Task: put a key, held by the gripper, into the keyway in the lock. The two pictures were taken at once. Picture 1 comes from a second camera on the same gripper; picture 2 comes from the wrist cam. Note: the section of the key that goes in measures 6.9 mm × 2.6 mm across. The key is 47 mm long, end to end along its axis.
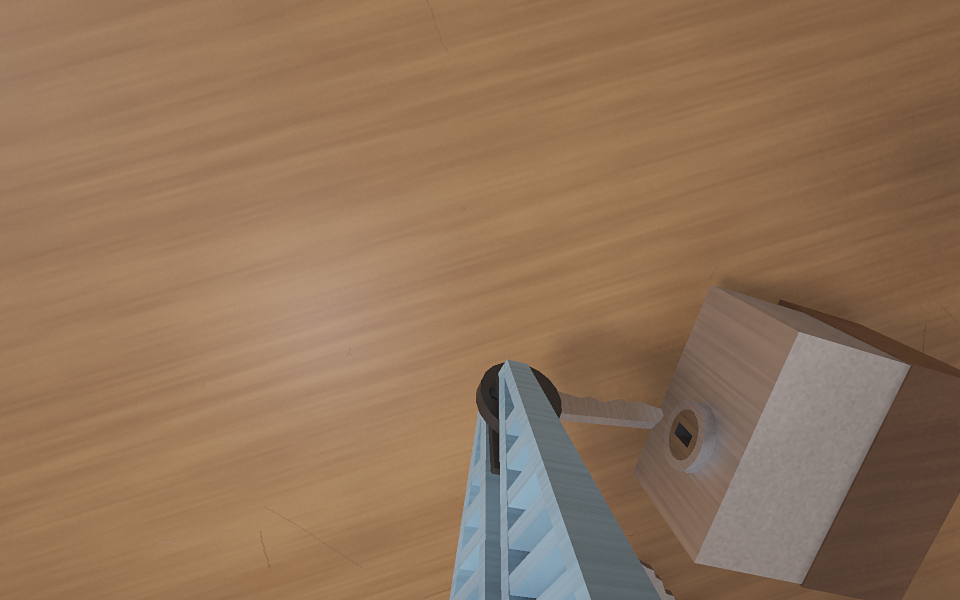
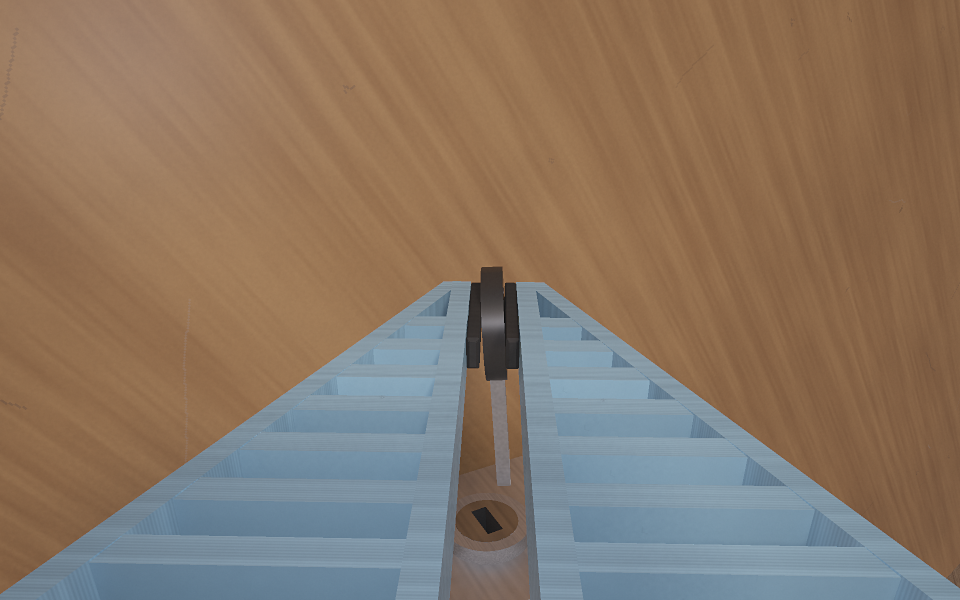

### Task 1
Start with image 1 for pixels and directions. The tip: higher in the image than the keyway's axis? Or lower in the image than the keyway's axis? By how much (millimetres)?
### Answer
3 mm higher

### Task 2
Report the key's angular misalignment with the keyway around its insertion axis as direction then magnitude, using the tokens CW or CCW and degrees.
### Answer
CW 28

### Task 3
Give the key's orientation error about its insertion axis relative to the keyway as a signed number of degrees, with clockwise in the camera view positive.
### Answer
28°

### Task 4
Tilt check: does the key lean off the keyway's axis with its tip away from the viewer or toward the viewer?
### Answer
Away

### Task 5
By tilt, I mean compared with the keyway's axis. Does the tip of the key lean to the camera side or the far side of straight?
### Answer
It leans to the far side, by 3°.

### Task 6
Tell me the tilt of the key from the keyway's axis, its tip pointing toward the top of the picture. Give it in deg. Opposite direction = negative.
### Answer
7

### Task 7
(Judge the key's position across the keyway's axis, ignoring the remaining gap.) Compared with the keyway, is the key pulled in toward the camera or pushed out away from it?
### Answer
Pulled in

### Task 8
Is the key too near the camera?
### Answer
Yes
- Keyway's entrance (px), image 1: x=683, y=434
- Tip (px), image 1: x=659, y=415
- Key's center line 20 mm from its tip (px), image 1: x=586, y=407
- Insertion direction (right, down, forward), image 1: [0.94, 0.26, 0.22]
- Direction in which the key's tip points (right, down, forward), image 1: [0.95, 0.14, 0.28]
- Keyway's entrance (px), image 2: x=486, y=520
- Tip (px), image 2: x=504, y=482
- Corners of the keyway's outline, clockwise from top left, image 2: x=471, y=511, x=485, y=506, x=503, y=529, x=487, y=534
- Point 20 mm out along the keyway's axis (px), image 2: x=485, y=436
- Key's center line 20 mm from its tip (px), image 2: x=499, y=402
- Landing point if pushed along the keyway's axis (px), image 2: x=504, y=516
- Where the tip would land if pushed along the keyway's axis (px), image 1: x=690, y=422
